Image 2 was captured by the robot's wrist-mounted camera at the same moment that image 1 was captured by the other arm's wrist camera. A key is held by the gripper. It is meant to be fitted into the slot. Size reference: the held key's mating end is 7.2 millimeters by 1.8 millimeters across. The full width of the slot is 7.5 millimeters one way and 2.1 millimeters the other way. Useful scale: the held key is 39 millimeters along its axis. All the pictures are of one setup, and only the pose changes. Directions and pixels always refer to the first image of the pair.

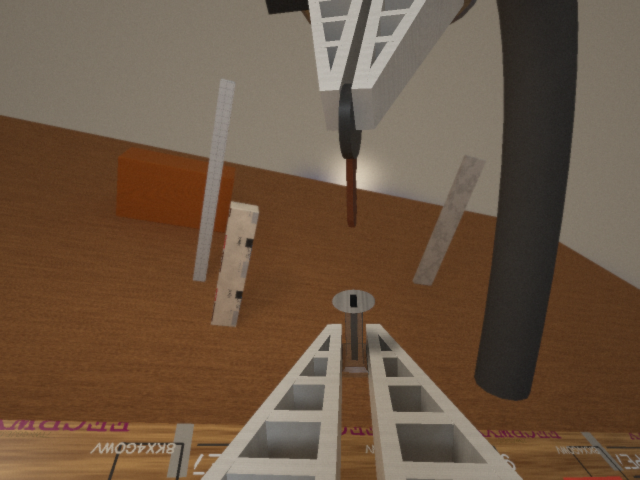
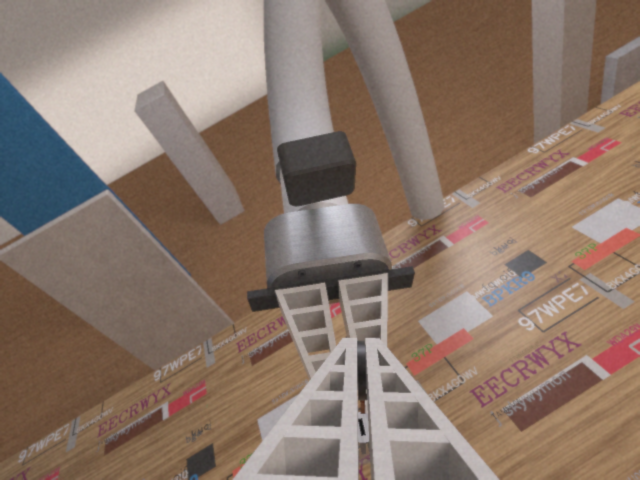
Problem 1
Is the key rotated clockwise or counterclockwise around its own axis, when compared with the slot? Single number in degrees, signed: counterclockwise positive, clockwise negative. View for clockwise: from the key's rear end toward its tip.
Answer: -11

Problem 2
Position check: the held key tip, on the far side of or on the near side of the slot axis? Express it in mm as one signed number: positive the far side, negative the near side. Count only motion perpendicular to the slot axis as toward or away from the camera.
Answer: 4.2

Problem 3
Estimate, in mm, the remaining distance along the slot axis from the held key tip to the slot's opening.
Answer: 23.2 mm

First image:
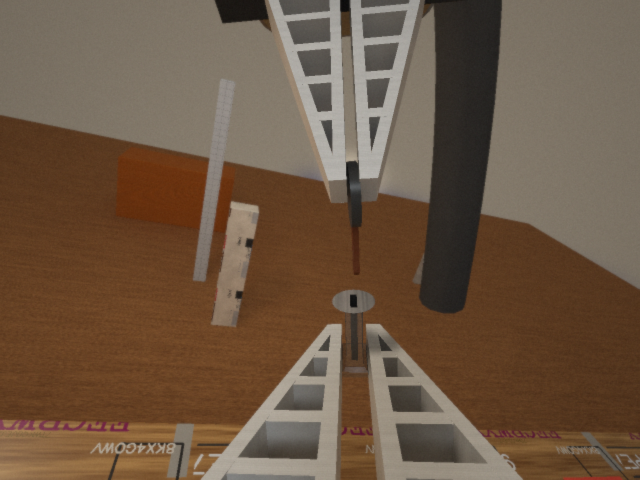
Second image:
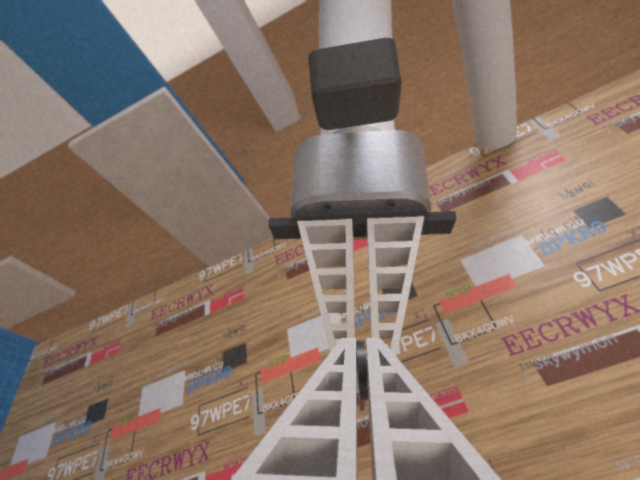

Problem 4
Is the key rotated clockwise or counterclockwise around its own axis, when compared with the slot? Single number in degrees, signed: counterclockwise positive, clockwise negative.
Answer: 4

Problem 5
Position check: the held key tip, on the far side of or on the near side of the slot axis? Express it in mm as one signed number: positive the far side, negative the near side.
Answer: 12.6

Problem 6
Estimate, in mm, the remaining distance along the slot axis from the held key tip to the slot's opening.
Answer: 3.0 mm

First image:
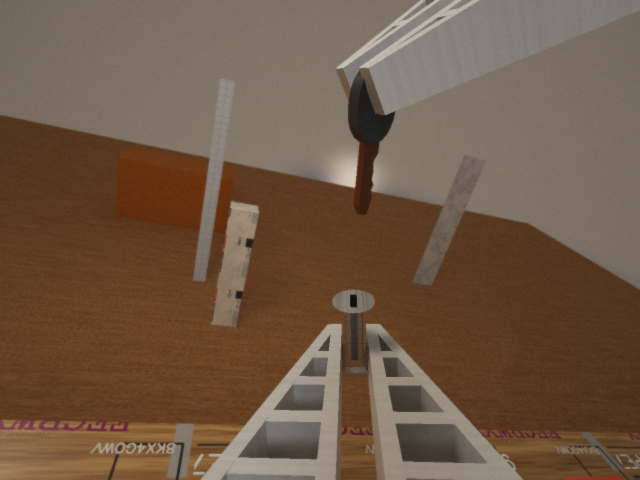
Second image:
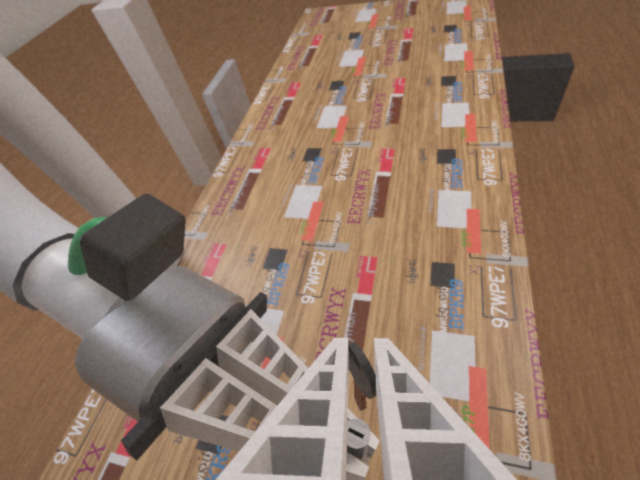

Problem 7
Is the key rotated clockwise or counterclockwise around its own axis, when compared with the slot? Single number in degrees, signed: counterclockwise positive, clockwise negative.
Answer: -35

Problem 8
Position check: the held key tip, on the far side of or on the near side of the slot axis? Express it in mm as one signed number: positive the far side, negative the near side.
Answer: 2.8

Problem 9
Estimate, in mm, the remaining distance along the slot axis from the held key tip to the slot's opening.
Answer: 27.4 mm

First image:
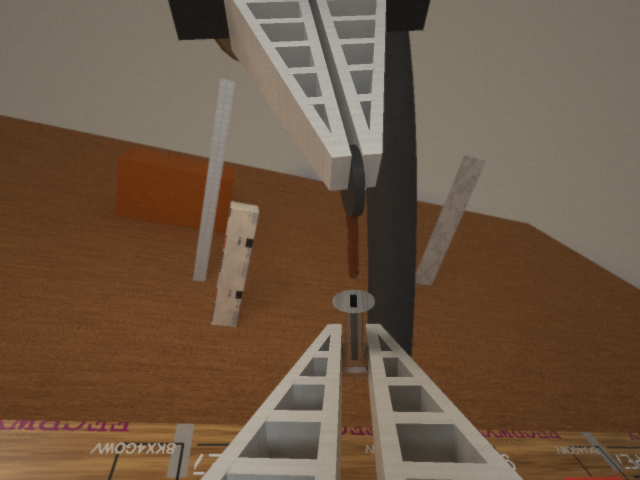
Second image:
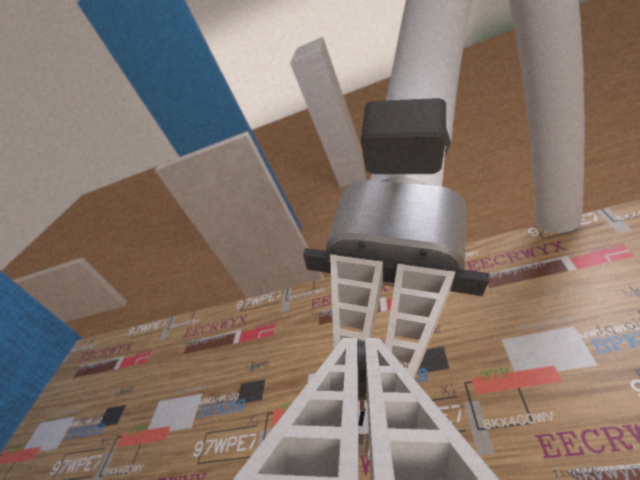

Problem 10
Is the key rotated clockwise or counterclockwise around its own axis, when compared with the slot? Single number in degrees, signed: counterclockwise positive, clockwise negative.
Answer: 12

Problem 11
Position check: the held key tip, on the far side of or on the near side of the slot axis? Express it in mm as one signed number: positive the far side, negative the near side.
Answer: 0.0

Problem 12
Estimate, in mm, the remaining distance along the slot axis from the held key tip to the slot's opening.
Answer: 8.5 mm

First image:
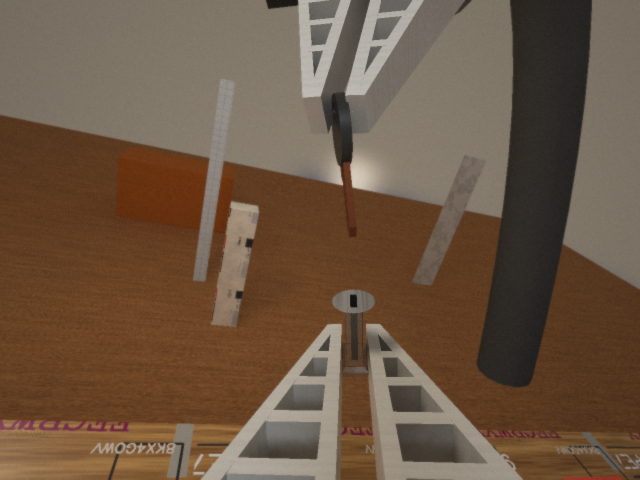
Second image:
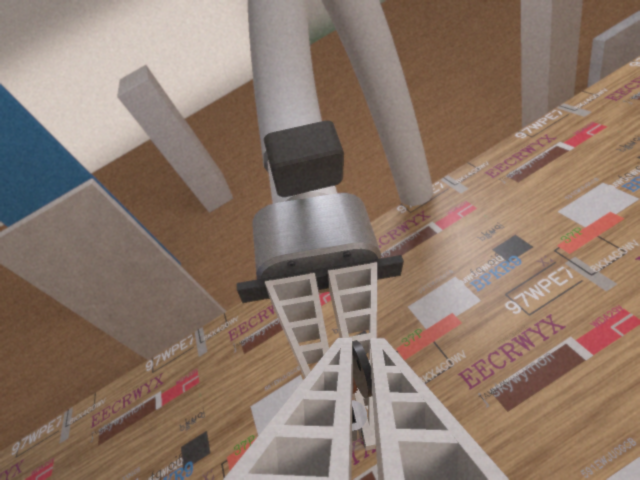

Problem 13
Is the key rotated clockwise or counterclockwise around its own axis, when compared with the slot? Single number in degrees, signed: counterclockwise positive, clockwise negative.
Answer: 8

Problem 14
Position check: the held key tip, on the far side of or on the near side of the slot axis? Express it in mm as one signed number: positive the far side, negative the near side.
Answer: -1.2

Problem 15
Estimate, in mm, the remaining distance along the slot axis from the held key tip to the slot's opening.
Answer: 22.1 mm

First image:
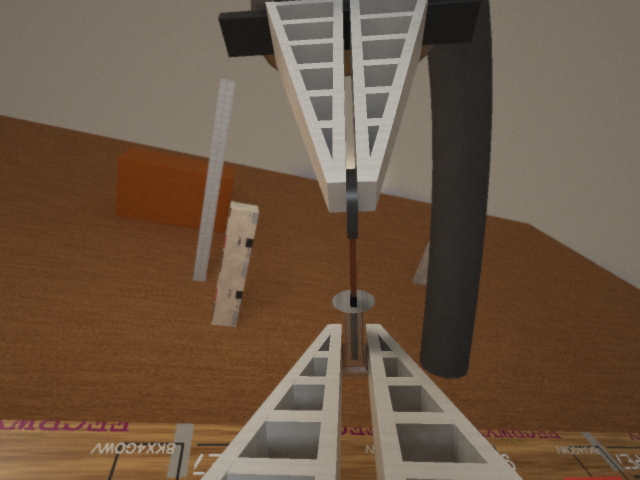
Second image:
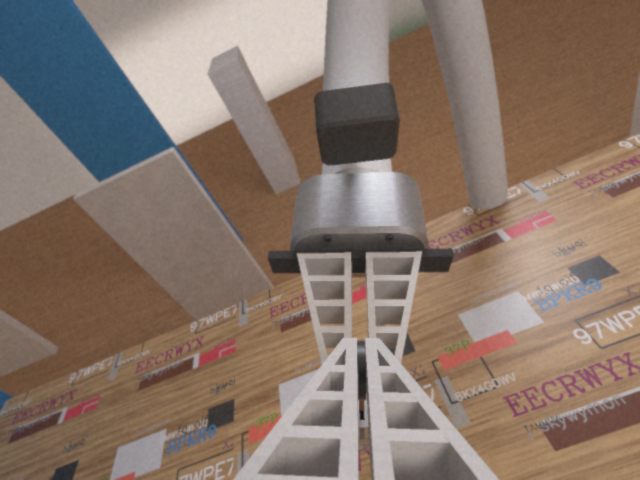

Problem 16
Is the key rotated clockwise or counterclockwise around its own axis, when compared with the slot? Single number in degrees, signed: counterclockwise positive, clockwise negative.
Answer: 0

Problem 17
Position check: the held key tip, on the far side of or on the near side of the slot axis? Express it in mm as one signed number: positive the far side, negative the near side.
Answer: 0.0

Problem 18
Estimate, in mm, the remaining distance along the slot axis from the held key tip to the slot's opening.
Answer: 2.0 mm
